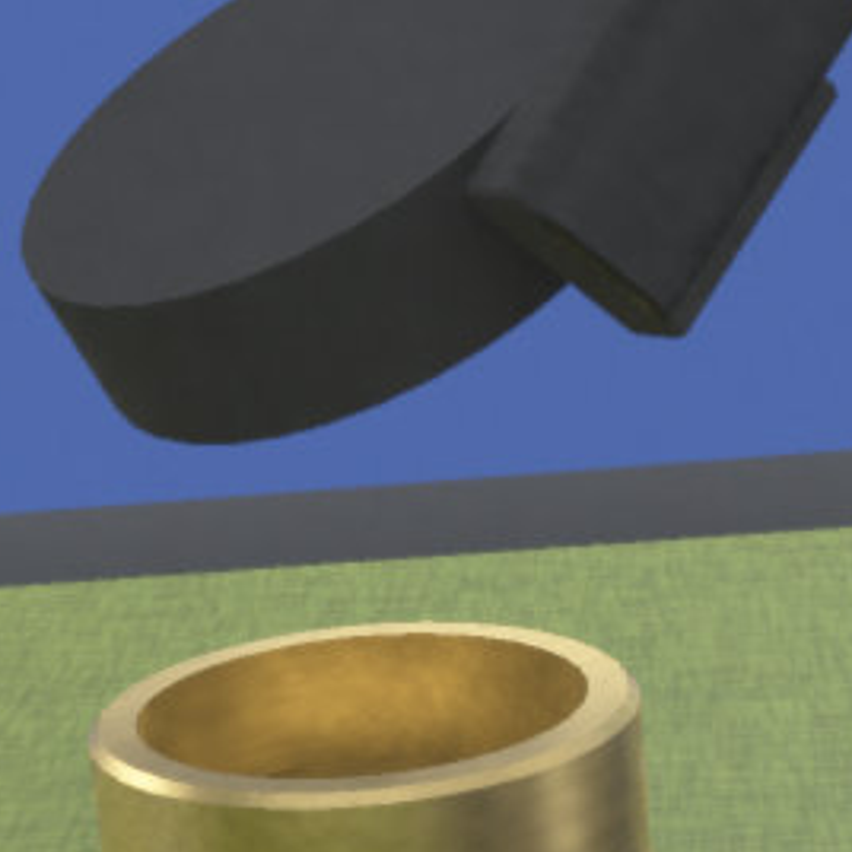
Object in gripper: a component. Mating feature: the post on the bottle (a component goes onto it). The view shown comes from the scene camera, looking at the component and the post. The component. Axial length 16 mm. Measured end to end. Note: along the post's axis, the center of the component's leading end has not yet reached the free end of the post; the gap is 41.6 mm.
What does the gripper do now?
Swing the component's top 22° right and 18° farther from the camera, pivoting on its bottom. Move the component 5.6 mm left and 5.4 mm closer to the camera. Then push it straight on.
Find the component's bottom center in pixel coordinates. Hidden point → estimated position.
(380, 237)
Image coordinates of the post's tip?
(359, 701)
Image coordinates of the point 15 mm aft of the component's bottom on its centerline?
(303, 102)
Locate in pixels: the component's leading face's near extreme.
(436, 379)
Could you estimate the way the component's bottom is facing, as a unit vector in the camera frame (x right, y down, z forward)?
[0.51, 0.70, 0.50]
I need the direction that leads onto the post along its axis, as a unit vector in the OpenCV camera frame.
[0.12, 0.94, 0.30]
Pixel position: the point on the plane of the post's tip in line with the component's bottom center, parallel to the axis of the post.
(418, 678)
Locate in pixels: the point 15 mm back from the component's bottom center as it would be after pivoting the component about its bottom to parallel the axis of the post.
(366, 68)
